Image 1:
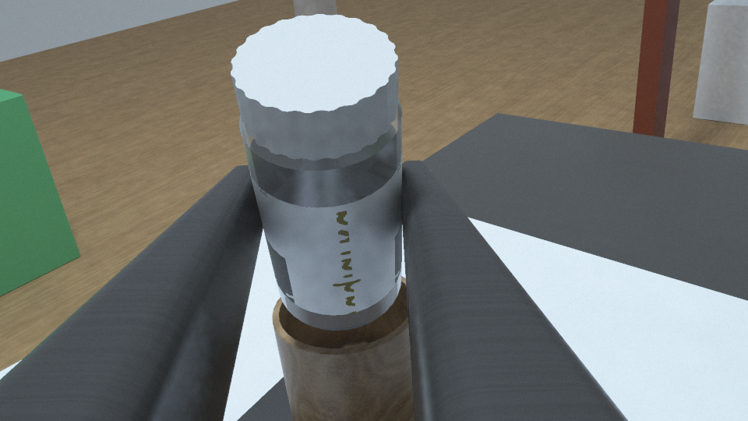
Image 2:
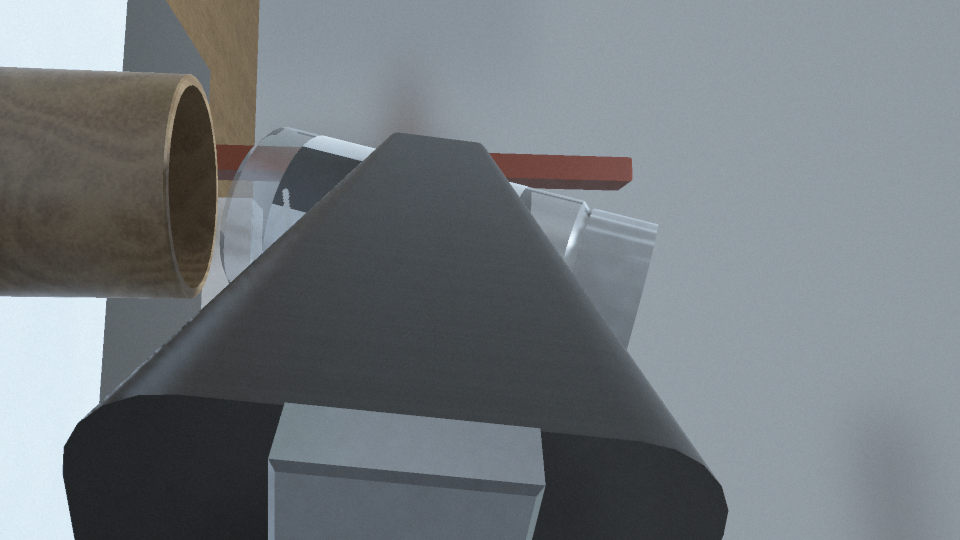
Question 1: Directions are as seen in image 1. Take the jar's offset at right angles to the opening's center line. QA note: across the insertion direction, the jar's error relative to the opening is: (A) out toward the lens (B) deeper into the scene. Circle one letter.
A
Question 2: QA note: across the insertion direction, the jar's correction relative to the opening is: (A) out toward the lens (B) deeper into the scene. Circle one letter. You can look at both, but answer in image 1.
B
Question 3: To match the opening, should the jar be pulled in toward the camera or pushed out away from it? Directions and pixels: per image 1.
Pushed out
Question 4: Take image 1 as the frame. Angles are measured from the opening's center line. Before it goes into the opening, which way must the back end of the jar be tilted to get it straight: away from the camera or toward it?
The back end must be tilted 21° away from the camera.
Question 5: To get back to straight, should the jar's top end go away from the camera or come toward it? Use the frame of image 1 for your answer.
Away
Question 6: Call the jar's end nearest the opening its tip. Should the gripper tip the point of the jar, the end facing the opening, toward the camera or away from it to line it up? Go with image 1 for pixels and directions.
Toward the camera
